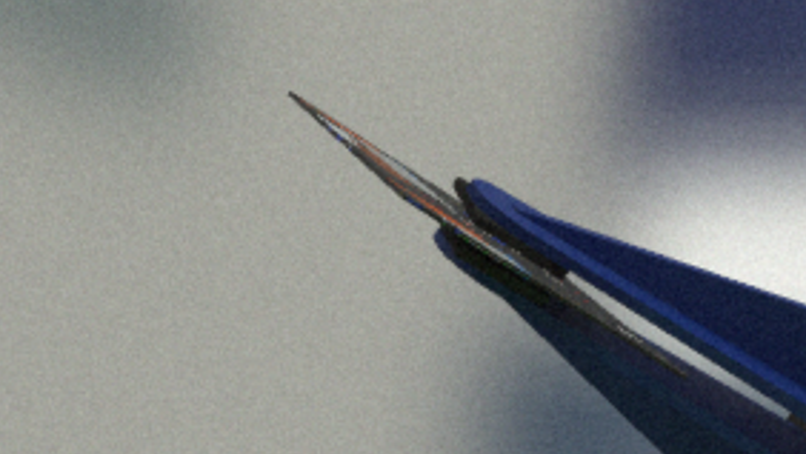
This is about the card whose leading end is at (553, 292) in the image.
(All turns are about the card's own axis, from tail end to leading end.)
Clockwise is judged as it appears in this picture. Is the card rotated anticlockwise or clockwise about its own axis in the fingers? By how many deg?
1.6 degrees clockwise
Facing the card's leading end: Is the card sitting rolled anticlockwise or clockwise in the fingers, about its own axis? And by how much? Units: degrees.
1.6 degrees clockwise
